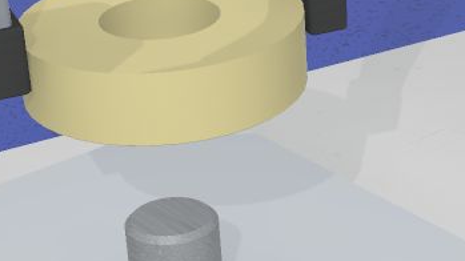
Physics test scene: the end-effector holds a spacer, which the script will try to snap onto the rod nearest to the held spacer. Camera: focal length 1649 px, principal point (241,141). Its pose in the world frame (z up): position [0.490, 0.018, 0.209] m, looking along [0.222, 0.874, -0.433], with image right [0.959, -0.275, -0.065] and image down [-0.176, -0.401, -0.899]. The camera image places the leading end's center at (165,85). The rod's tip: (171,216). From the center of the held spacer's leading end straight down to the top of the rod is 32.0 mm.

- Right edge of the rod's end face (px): (211,212)

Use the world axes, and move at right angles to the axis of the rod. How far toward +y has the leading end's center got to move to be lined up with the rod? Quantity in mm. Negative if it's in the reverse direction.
1.8
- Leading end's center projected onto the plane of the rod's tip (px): (178,218)
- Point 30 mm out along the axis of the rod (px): (159,92)

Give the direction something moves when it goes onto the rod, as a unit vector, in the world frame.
[0.00, 0.00, -1.00]
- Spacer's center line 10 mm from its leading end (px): (161,41)

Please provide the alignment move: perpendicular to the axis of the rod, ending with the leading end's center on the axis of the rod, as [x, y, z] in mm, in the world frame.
[-1.1, 1.8, 0.0]
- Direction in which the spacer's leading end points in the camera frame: [0.06, 0.90, 0.43]

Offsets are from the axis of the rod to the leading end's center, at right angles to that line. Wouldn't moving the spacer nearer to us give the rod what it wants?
No

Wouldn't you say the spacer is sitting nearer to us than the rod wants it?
Yes
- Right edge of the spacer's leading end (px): (306,72)
